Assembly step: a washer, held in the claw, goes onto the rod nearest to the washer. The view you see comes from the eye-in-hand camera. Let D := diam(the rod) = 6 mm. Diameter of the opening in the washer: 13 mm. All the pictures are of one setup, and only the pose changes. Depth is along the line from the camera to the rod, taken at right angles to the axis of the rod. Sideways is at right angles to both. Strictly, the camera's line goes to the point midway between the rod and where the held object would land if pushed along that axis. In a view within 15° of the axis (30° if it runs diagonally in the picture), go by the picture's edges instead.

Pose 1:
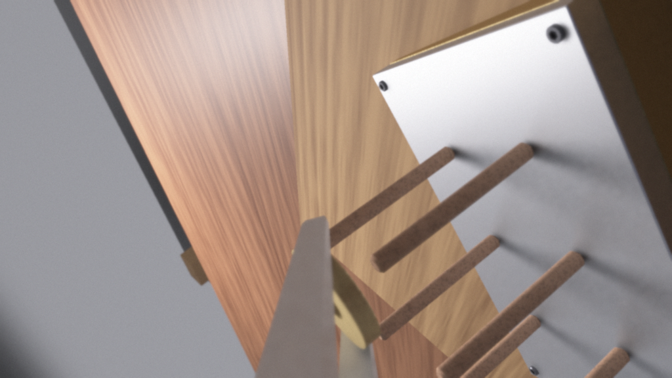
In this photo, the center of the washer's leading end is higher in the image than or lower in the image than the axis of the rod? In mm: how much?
0.7 mm higher
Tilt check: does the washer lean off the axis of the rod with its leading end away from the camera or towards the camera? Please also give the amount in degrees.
0°
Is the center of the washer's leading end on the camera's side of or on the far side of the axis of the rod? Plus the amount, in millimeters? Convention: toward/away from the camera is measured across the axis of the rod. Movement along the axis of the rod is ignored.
1.4 mm to the camera's side
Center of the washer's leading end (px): [342, 286]

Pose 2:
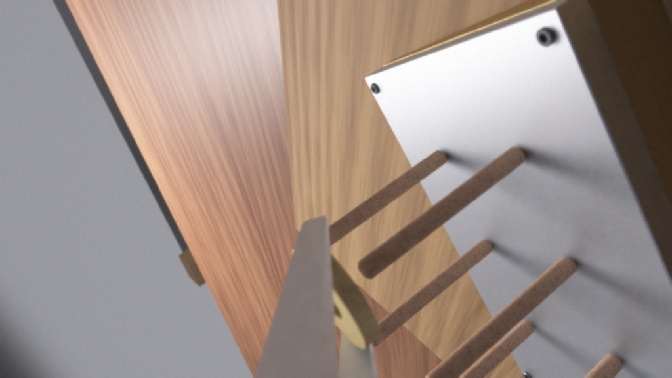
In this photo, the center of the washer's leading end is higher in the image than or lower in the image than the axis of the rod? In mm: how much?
0.0 mm
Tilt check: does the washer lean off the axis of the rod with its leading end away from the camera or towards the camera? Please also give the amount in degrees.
0°
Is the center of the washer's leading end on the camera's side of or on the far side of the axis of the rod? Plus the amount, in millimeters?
0.0 mm
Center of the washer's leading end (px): [342, 287]

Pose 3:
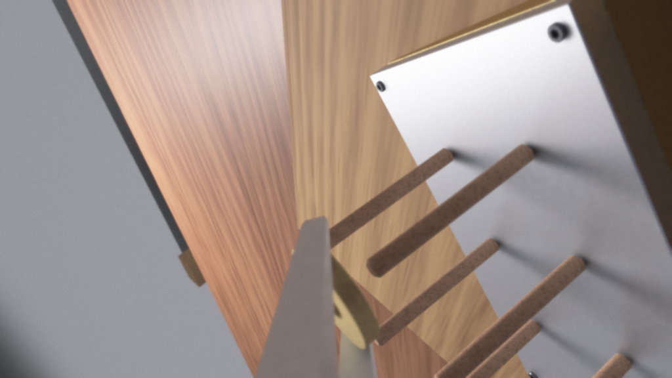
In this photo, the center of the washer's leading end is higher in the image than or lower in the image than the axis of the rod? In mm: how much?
1.0 mm higher
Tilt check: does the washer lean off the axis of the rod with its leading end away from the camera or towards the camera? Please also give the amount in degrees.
0°
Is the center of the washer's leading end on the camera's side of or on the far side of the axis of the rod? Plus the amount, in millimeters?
1.8 mm to the far side
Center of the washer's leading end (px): [342, 287]

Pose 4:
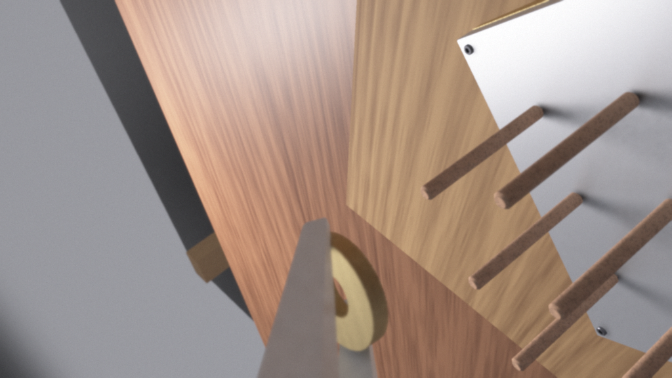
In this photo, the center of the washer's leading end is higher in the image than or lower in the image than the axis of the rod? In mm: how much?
7.2 mm higher
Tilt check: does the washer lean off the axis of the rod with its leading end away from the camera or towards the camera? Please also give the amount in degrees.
18° away
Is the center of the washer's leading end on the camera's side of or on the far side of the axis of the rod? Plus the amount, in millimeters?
1.3 mm to the far side
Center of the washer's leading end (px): [348, 286]

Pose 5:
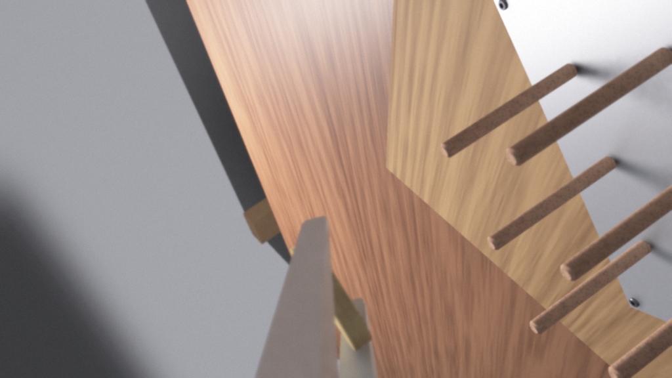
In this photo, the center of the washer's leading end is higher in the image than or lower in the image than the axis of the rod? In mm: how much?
3.2 mm lower
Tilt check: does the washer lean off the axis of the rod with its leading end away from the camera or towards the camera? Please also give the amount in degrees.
0°
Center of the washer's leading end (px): [338, 288]
